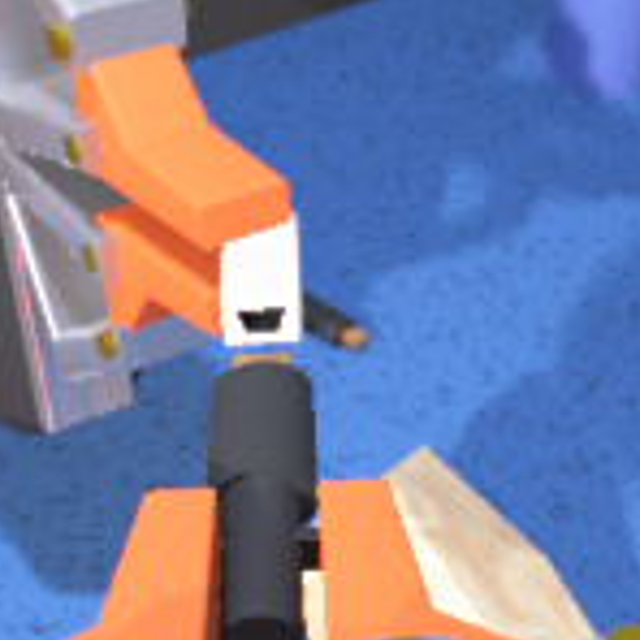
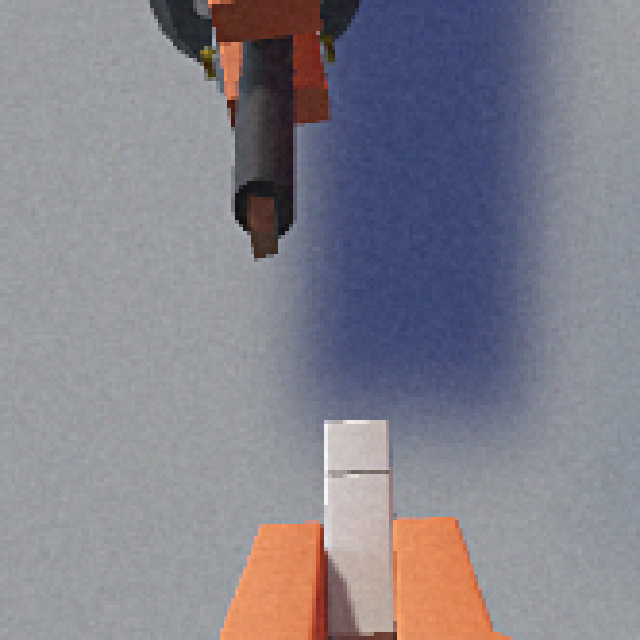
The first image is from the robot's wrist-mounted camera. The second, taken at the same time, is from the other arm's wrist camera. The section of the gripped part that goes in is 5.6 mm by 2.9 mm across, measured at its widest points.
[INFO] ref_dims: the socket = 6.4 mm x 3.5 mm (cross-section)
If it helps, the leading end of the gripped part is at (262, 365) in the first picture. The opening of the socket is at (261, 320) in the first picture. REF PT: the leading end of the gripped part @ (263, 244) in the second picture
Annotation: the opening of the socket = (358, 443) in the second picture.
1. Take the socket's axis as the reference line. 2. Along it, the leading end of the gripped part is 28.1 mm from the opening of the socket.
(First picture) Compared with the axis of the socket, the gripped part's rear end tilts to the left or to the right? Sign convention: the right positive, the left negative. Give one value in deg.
0
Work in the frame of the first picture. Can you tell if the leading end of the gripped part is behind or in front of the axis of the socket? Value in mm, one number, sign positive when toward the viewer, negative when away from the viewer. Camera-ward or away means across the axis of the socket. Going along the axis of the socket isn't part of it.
10
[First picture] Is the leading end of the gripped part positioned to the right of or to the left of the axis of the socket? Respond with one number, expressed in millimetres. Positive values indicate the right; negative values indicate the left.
0
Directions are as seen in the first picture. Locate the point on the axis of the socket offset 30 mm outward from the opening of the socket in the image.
(261, 459)
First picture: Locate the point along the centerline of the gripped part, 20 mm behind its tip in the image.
(262, 479)
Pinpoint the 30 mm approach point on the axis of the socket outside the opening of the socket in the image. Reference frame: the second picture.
(353, 222)
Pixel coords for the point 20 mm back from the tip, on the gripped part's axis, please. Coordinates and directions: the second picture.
(266, 118)
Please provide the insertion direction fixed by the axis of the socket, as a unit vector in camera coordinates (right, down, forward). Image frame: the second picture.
[0.04, 0.88, -0.47]
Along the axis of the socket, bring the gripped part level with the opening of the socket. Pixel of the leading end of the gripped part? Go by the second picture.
(260, 453)
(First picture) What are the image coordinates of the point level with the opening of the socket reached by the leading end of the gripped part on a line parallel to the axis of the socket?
(262, 243)
